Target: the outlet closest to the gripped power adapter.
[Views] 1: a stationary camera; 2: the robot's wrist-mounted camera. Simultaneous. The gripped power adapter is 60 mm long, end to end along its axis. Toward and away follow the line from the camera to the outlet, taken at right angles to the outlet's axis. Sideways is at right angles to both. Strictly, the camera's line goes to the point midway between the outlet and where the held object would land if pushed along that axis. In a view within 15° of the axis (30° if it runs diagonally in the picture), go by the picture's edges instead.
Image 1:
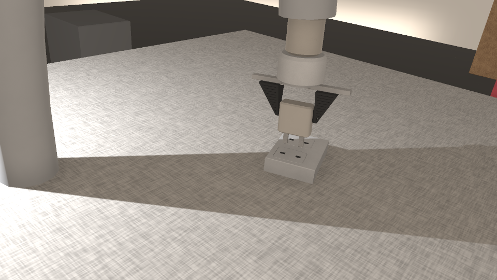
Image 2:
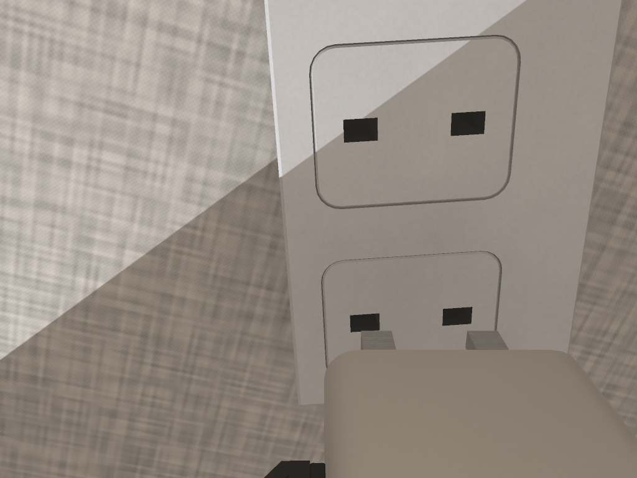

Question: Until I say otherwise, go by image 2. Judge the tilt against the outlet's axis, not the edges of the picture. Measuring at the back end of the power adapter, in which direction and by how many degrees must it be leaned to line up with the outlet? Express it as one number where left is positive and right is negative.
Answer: -2°
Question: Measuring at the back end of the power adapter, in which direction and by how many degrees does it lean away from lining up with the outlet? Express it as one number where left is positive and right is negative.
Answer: +2°
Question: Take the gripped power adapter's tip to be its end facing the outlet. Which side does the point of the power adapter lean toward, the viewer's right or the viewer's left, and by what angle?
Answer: The viewer's right, 2°
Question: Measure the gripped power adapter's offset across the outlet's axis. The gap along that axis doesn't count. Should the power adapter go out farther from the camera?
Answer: Yes
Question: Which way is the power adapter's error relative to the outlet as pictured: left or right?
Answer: Right
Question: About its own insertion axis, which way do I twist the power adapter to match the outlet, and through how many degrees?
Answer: Counterclockwise, through 3 degrees.
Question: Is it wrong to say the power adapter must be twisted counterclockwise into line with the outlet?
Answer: No
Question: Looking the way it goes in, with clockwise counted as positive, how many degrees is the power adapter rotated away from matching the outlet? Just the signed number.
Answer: +3
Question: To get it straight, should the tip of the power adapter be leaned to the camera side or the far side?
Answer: Lean it 2° to the camera side.
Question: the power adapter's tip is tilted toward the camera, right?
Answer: no
